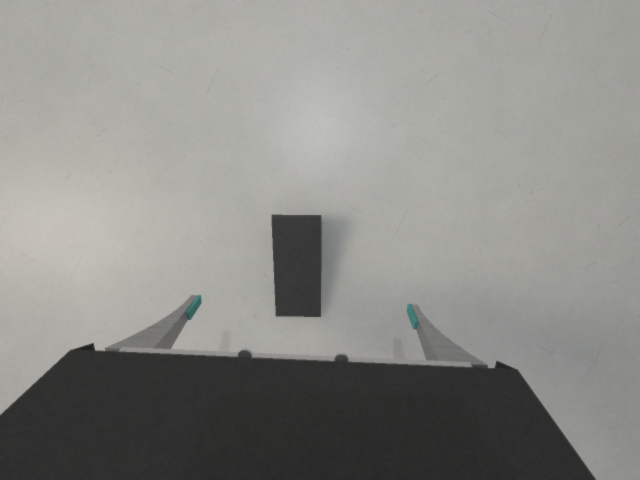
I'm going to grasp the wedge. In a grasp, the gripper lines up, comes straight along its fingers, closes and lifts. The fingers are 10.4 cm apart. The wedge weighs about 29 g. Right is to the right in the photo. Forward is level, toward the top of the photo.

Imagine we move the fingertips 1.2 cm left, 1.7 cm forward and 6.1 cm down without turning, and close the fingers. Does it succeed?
Yes

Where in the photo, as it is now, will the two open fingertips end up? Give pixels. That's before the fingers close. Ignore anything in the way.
(216, 257) and (368, 263)
